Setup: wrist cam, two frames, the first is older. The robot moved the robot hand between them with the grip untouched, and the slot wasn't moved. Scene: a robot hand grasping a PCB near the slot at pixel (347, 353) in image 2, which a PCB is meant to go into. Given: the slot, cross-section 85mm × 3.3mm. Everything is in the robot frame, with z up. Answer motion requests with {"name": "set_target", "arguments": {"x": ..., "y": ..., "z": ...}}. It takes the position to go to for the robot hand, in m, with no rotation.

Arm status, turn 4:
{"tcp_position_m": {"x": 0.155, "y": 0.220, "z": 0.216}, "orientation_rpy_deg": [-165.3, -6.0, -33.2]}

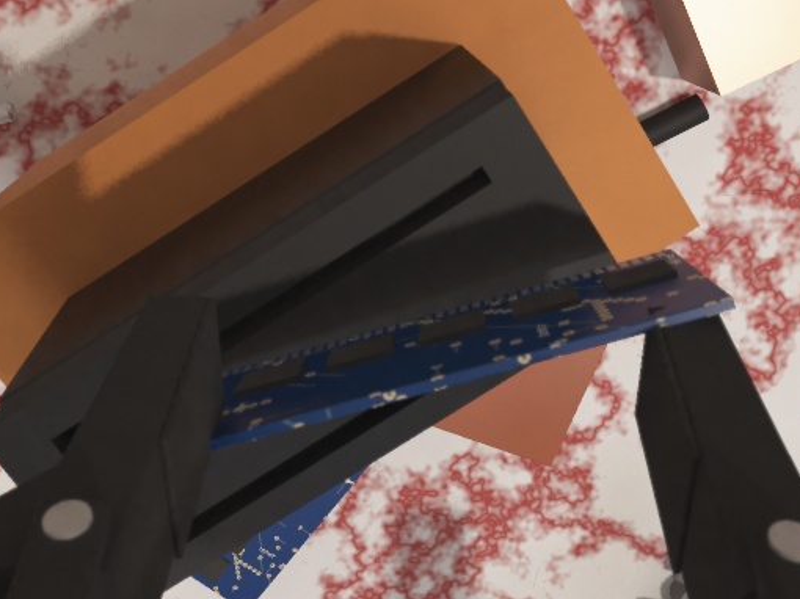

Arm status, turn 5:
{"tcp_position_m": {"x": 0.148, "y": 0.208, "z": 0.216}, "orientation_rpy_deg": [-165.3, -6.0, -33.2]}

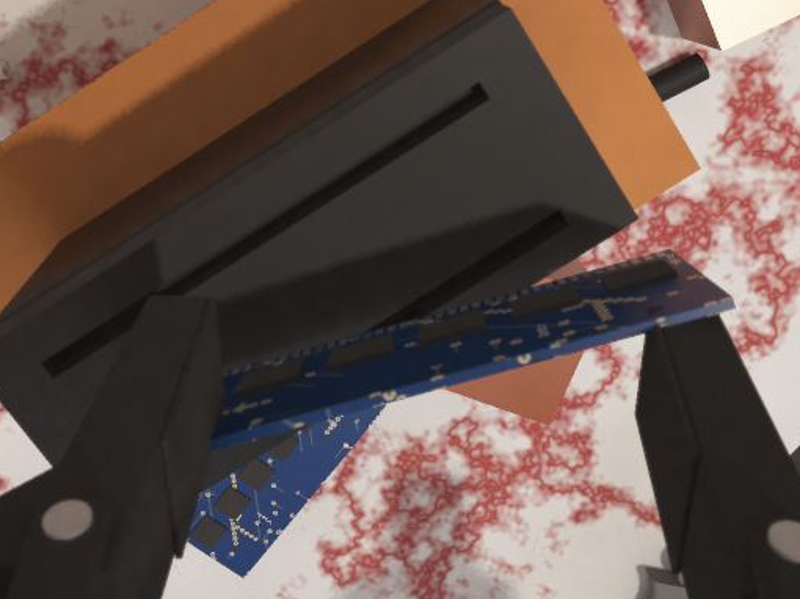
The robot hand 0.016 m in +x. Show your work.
Now at {"x": 0.148, "y": 0.208, "z": 0.216}
Move by {"x": 0.016, "y": 0.000, "z": 0.000}
x: 0.148 + 0.016 = 0.164
y: 0.208 + 0.000 = 0.208
z: 0.216 + 0.000 = 0.216
Answer: {"name": "set_target", "arguments": {"x": 0.164, "y": 0.208, "z": 0.216}}
